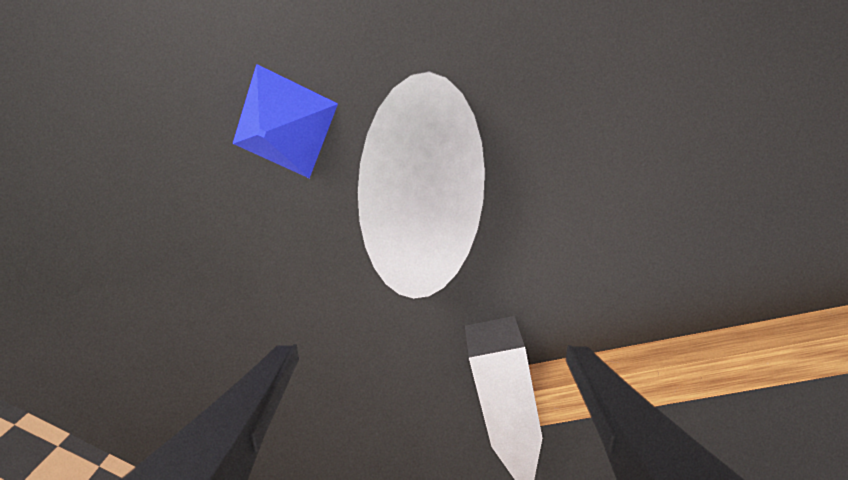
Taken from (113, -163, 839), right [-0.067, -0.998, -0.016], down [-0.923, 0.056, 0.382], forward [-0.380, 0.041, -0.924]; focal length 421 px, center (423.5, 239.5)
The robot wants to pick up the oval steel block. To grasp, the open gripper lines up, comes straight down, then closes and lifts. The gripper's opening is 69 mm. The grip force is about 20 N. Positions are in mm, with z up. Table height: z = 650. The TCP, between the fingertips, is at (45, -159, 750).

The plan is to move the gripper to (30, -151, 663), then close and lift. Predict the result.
It slips out of the fingers as they lift.

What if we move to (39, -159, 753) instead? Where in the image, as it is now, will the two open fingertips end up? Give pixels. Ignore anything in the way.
(299, 380) and (568, 381)

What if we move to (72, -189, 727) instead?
(409, 219) and (655, 218)

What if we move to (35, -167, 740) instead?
(342, 358) and (582, 359)

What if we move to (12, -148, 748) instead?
(281, 441) and (516, 443)

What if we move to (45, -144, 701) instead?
(295, 270) and (484, 271)

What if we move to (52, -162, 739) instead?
(316, 307) and (567, 308)

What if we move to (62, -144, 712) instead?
(278, 240) and (489, 240)

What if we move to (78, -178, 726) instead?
(367, 201) and (615, 201)
